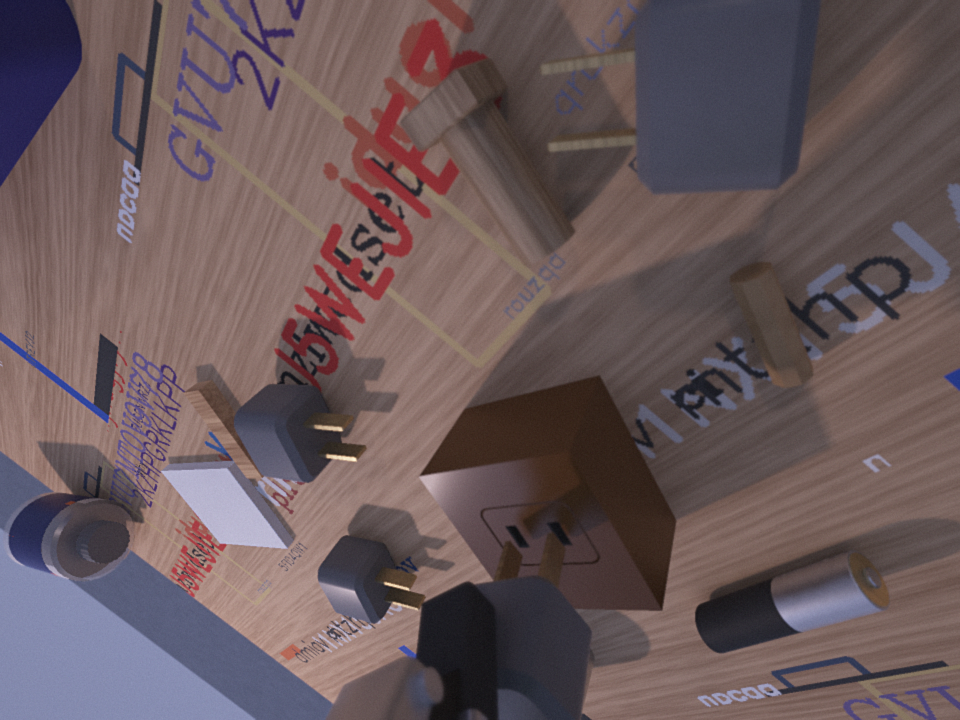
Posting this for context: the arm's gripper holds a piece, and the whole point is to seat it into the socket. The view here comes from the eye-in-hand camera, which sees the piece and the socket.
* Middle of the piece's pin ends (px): x=535, y=543
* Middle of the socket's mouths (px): x=538, y=535
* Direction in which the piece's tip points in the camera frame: [0.28, -0.56, 0.77]
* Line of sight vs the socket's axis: 54.3°
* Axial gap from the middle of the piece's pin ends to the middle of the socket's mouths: 3 mm
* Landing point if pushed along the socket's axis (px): x=538, y=535
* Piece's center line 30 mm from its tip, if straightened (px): x=490, y=656

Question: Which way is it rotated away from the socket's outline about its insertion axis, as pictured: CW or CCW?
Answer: CCW

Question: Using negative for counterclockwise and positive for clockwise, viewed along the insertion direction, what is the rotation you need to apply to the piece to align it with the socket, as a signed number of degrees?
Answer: +2.9°
